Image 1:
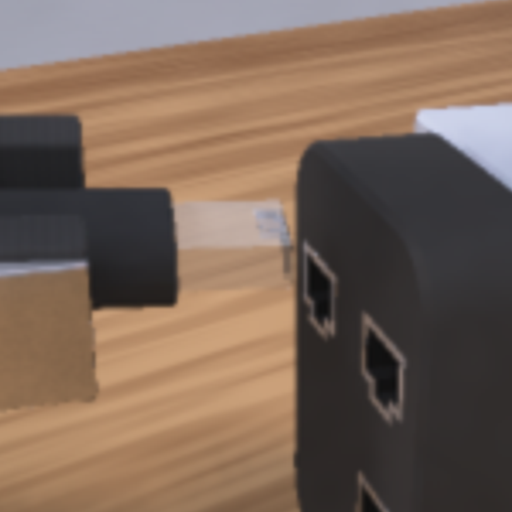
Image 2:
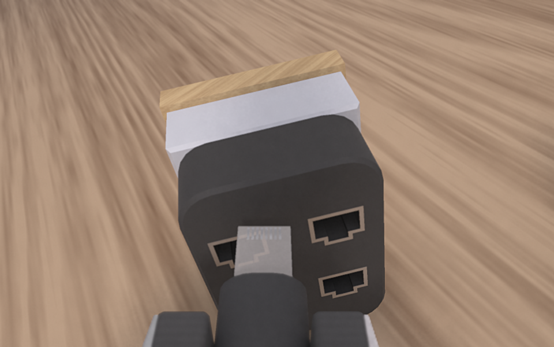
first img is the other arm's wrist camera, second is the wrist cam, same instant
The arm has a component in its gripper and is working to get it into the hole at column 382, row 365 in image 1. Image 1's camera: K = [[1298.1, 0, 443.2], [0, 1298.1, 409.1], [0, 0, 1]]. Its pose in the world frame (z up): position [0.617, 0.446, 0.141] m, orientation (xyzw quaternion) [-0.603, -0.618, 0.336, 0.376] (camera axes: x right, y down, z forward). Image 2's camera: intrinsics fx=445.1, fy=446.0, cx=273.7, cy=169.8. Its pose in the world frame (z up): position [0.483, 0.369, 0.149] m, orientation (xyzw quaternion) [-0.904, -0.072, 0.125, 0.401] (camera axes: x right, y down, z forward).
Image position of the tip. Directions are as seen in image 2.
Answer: [264, 235]
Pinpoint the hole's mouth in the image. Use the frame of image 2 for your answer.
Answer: [336, 224]
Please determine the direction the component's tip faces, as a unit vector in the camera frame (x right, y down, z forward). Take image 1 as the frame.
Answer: [0.97, -0.06, 0.25]
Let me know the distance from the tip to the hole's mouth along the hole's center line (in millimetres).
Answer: 7
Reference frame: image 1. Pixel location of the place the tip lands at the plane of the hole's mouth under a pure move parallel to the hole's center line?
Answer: [337, 237]
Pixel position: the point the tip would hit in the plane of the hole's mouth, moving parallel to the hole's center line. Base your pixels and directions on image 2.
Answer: [260, 212]
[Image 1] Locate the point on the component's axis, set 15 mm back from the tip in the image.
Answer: [173, 246]
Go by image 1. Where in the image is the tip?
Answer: [286, 243]
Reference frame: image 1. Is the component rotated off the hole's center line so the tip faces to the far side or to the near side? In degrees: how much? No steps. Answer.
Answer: 8 deg to the near side
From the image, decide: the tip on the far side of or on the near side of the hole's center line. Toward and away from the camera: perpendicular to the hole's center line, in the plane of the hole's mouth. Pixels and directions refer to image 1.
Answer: far side
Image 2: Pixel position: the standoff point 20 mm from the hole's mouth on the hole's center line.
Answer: [361, 289]
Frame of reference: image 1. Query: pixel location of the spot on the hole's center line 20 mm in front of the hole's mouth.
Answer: [233, 387]
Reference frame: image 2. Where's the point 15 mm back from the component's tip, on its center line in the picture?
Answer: [263, 291]
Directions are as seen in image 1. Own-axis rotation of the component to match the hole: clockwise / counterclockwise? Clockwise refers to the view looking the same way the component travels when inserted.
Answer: counterclockwise
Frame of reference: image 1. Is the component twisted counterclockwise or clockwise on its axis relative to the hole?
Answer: clockwise
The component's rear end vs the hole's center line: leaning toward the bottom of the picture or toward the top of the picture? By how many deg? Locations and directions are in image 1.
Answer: 5 deg up
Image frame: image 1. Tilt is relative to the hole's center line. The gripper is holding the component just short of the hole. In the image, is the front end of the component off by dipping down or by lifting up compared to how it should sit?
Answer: down
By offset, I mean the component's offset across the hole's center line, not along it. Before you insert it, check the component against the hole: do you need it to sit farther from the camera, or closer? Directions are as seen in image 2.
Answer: Farther
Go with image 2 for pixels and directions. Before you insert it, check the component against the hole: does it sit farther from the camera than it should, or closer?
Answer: Closer
